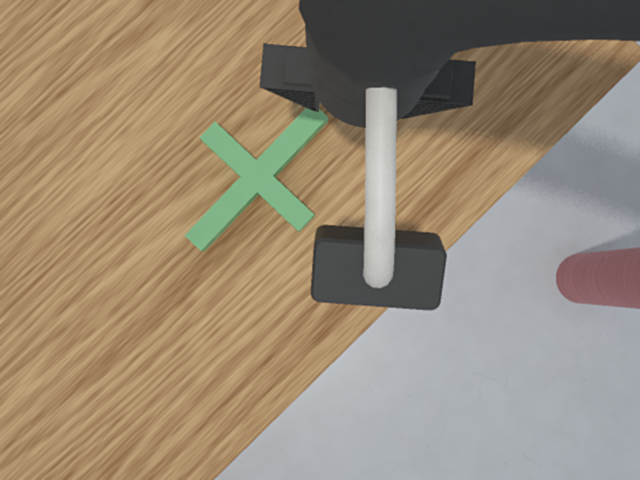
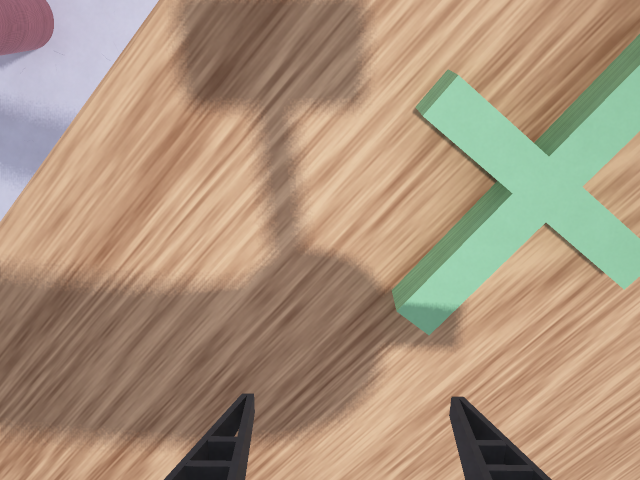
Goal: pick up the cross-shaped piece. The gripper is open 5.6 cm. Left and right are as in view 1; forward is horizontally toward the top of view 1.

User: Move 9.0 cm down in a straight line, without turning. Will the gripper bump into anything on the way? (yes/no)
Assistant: yes
